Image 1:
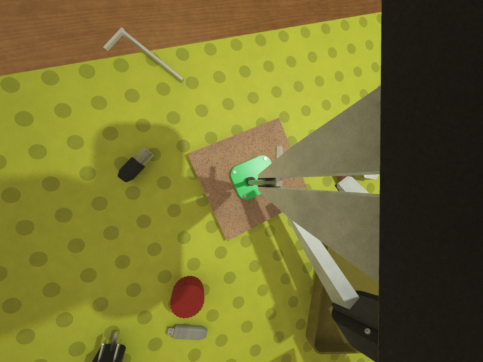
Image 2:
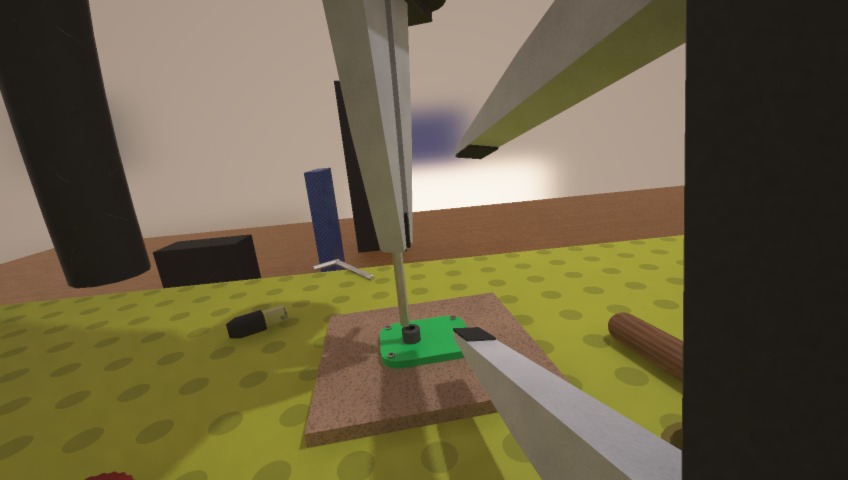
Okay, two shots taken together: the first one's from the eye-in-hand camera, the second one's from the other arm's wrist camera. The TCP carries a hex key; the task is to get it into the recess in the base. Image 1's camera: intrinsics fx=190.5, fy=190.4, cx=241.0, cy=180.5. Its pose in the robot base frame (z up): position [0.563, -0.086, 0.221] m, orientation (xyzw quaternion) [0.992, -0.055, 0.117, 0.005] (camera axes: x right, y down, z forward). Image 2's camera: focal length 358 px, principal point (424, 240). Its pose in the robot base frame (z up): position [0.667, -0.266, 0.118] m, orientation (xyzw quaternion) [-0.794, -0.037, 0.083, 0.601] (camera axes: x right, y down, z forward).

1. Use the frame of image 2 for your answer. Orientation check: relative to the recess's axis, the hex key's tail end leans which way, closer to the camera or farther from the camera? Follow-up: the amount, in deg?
0°
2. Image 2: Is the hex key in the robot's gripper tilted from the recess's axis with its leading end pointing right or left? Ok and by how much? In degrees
0°
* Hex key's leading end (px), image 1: (249, 182)
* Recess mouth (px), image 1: (251, 181)
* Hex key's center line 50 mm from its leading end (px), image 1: (266, 182)
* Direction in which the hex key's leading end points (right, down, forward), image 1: [-0.23, 0.00, 0.97]
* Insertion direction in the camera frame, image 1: [-0.23, 0.00, 0.97]
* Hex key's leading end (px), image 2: (405, 325)
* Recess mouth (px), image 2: (410, 328)
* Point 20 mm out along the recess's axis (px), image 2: (407, 294)
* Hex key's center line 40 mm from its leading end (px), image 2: (397, 256)
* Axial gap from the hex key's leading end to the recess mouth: 2 mm
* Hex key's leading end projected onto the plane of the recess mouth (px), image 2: (405, 328)
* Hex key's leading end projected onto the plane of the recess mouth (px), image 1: (249, 182)
